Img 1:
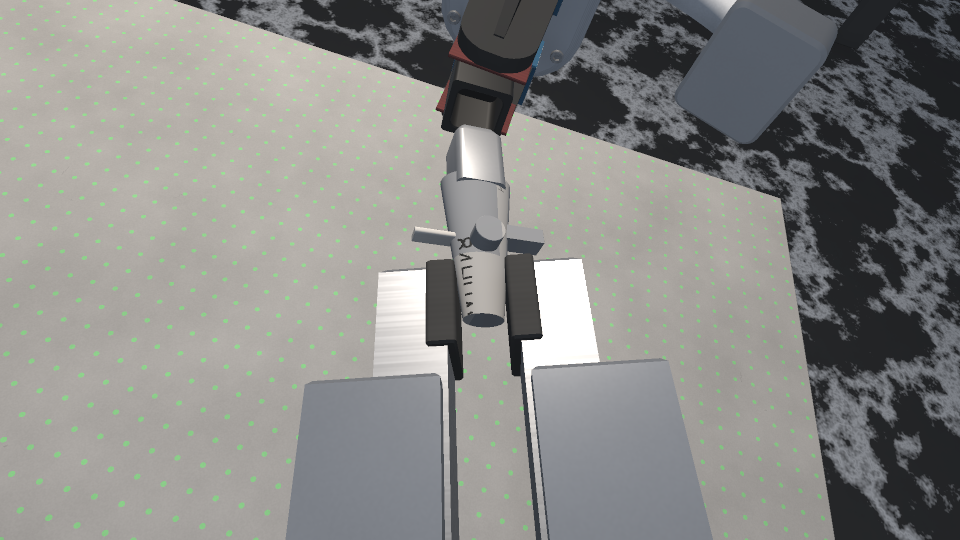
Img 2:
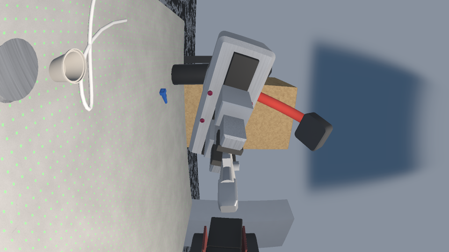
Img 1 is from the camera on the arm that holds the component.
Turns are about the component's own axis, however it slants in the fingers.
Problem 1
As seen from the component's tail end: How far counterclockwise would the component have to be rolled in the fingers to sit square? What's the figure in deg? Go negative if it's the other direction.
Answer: 20.1
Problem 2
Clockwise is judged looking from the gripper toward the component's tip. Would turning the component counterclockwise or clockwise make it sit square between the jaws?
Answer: Counterclockwise
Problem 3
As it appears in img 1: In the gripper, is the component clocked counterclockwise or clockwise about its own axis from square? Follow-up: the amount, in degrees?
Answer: Clockwise, 20.1°
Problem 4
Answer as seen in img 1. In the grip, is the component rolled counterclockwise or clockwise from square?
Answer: Clockwise
